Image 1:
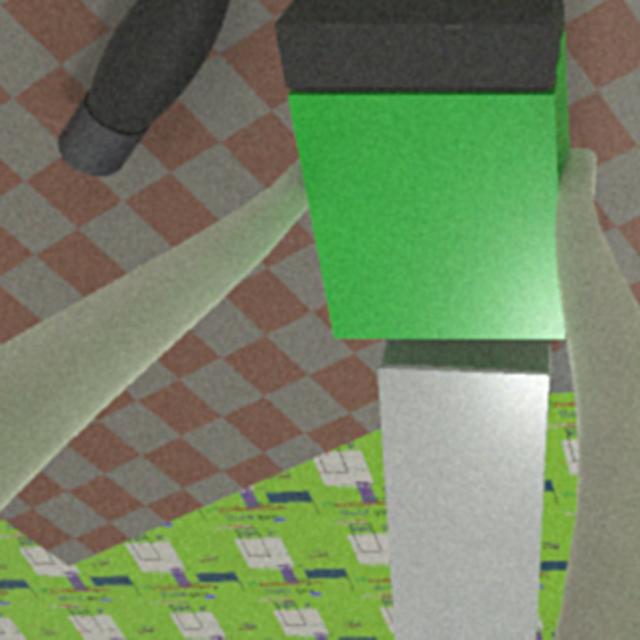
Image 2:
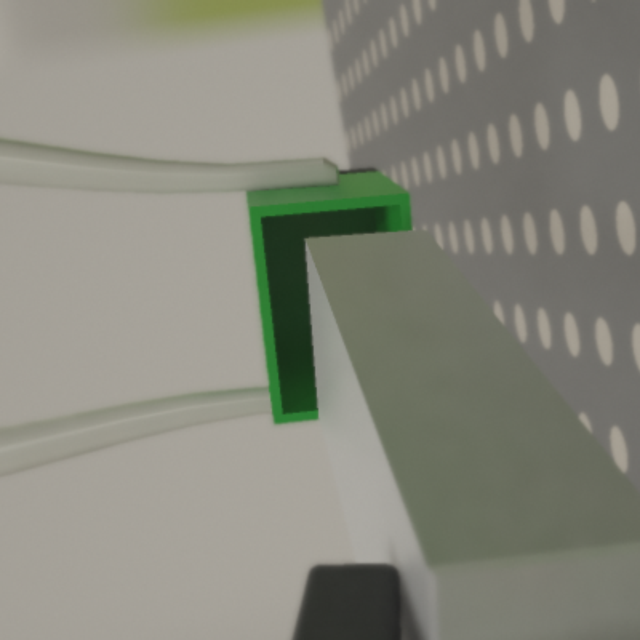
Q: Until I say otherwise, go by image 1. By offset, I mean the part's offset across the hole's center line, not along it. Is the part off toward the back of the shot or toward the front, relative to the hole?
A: Toward the back
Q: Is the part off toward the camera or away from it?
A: away
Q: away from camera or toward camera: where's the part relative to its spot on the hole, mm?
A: away from camera, 3 mm
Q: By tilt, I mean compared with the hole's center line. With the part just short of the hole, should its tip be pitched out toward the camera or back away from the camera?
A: Back away from the camera
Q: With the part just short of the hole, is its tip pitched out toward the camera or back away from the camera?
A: Out toward the camera
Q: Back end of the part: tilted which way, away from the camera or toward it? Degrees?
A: Away from the camera, 2°
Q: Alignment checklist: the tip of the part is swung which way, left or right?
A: right
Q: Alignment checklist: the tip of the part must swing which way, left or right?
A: left
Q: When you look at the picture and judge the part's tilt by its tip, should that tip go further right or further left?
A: The tip should go further left.
